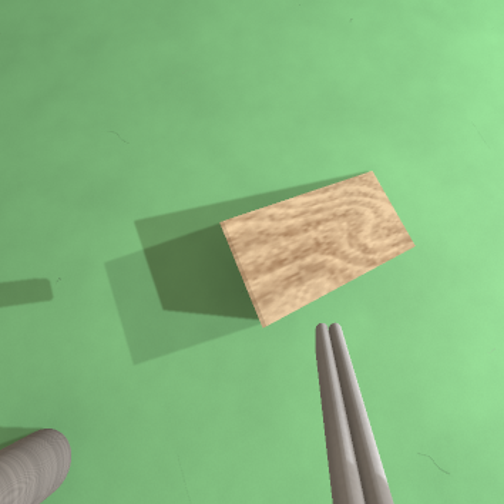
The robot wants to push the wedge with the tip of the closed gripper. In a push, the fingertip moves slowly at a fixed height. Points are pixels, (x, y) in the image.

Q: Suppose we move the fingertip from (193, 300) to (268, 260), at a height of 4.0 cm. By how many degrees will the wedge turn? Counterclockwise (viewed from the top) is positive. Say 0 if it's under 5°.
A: 0

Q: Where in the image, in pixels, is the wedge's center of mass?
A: (303, 248)

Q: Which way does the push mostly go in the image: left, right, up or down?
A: right
